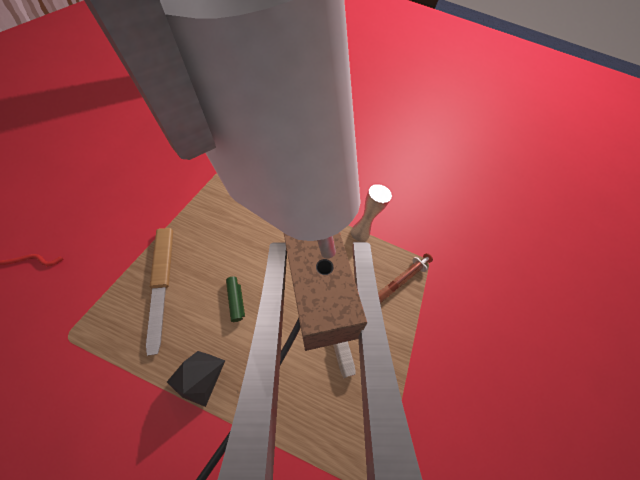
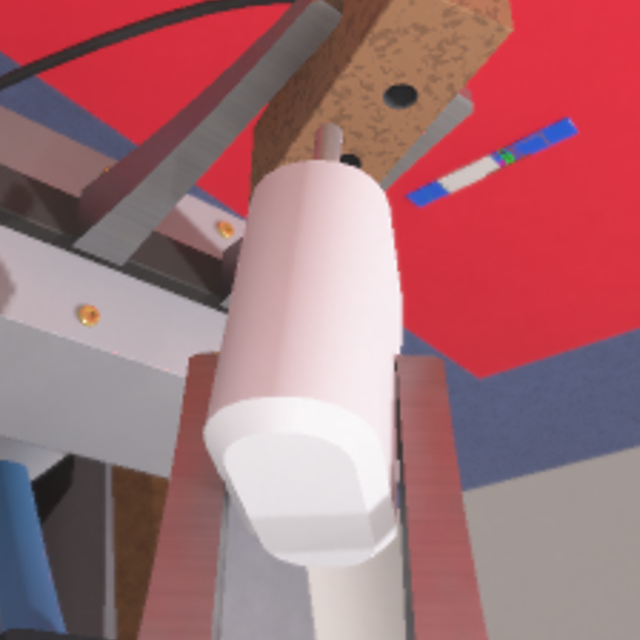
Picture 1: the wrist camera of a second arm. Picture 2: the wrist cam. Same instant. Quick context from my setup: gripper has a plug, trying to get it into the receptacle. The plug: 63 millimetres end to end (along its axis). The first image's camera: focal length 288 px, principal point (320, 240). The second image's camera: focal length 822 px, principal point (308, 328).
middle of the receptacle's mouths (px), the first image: (318, 242)
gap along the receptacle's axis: 0.0097 m
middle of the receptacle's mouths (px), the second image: (371, 132)

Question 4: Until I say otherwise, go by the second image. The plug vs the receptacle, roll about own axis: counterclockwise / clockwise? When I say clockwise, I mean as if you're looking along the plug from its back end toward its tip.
counterclockwise

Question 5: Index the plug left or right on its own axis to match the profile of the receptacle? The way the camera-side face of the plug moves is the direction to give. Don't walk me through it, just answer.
right

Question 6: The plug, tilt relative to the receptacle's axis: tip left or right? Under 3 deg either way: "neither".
right

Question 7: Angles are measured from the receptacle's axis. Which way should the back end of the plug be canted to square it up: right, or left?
It should be canted right.
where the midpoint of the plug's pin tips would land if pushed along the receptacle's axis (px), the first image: (306, 253)
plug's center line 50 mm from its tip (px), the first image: (244, 60)

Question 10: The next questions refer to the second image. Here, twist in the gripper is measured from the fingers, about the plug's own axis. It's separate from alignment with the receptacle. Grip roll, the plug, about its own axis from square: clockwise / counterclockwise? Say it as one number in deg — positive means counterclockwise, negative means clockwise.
10

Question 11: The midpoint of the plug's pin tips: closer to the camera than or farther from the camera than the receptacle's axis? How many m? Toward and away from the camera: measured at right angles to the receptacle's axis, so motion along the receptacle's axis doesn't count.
farther, 0.0005 m
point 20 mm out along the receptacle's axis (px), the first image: (319, 206)
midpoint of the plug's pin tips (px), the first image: (305, 238)
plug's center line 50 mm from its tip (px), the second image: (313, 422)
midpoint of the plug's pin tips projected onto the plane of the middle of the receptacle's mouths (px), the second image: (337, 135)
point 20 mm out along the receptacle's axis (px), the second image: (374, 224)

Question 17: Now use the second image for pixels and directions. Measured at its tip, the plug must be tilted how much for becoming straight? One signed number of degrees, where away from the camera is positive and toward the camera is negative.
-11°

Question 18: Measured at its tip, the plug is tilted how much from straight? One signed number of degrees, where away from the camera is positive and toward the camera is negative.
+11°
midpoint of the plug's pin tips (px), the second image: (338, 178)
